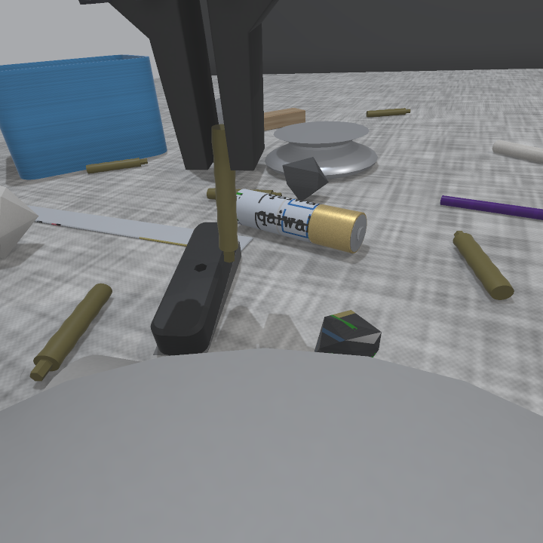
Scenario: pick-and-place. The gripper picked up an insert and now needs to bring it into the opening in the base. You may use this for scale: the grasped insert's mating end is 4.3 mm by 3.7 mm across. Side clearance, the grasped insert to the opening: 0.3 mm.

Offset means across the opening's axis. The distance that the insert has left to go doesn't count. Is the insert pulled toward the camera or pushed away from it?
pulled
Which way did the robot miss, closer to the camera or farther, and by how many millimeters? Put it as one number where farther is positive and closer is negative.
-3 mm
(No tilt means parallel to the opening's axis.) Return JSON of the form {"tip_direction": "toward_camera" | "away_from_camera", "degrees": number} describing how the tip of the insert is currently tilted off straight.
{"tip_direction": "toward_camera", "degrees": 6}
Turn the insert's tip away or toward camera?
away
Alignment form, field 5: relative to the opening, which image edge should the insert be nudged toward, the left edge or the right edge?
Left edge
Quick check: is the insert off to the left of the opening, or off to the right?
It's off to the right.
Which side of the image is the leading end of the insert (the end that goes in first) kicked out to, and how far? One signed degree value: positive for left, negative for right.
6°
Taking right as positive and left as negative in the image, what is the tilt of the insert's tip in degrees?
-6°
